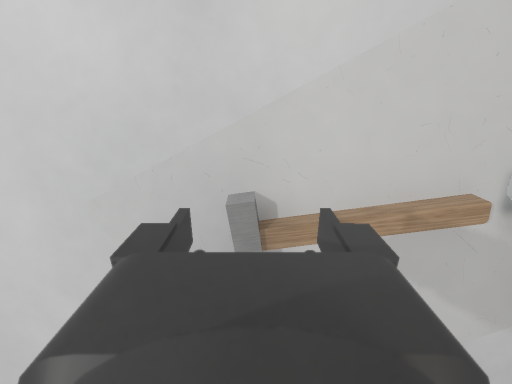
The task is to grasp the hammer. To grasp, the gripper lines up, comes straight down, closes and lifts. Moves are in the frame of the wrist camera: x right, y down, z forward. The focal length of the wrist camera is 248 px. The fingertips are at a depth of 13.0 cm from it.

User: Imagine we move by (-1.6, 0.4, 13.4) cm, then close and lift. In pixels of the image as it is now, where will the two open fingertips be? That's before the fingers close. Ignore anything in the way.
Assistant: (209, 211) and (271, 211)

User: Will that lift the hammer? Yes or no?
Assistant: Yes

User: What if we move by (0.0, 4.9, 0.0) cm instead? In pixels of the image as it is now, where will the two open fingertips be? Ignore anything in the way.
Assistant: (192, 318) and (317, 318)

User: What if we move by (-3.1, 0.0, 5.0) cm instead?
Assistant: (166, 215) and (257, 215)

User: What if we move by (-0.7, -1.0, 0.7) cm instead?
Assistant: (181, 203) and (301, 203)
